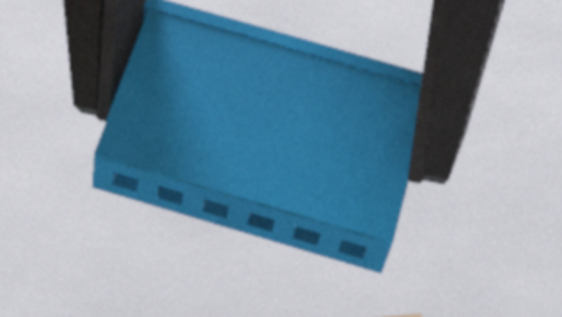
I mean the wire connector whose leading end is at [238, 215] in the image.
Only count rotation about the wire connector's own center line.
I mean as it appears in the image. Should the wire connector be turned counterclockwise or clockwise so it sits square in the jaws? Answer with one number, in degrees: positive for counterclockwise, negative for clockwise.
+10

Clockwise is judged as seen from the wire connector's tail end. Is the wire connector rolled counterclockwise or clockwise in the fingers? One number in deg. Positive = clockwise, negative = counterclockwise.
-10

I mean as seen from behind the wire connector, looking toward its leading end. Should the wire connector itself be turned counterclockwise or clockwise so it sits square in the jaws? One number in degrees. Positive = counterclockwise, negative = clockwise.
-10
